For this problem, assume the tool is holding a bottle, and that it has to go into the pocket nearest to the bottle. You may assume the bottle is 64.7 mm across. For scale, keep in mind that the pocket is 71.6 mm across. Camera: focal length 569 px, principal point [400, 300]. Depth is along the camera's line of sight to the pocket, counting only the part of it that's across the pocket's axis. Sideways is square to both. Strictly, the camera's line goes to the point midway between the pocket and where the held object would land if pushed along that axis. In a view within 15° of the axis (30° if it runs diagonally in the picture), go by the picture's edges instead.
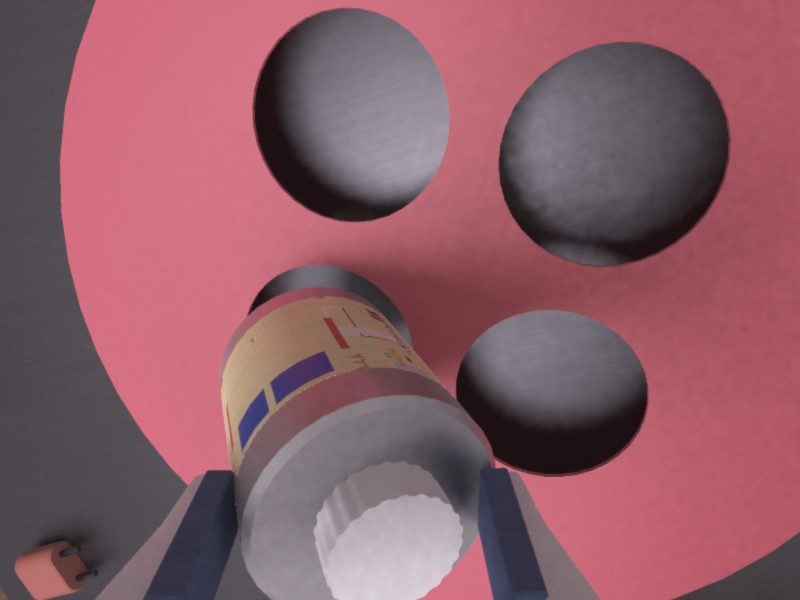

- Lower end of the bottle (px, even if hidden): [312, 369]
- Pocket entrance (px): [326, 349]
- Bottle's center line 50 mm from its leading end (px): [348, 447]
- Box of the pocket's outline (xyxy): [244, 265, 412, 426]
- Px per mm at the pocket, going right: 2.5
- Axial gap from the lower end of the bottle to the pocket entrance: 24 mm
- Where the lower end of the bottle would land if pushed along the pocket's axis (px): [333, 342]
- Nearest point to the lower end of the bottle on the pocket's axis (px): [304, 377]
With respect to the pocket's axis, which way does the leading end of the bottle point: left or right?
Left
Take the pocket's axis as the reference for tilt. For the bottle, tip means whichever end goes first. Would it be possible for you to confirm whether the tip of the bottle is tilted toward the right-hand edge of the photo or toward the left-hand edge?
It is tilted toward the left-hand edge.
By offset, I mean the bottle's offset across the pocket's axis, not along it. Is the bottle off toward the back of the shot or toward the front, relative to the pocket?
Toward the front
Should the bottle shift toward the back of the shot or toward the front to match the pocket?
Toward the back
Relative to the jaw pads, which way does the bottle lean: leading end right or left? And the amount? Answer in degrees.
Left, 19 degrees
